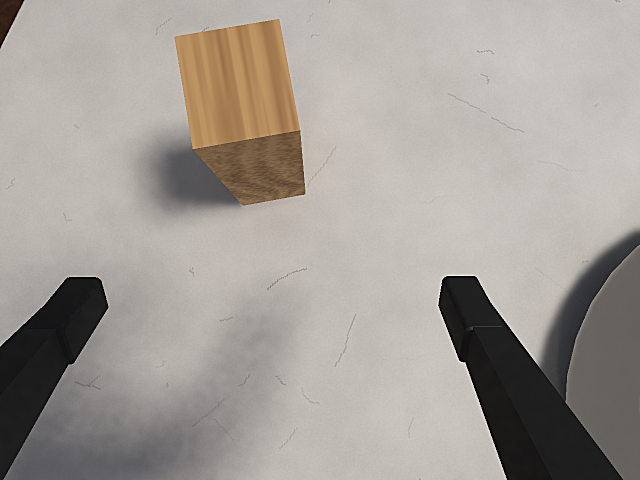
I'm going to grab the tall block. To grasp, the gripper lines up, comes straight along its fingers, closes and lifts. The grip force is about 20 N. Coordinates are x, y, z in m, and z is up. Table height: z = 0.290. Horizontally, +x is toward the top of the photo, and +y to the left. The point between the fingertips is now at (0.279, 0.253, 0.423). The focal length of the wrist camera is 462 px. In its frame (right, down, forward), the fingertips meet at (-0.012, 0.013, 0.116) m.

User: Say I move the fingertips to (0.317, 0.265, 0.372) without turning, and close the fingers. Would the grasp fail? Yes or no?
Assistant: Yes
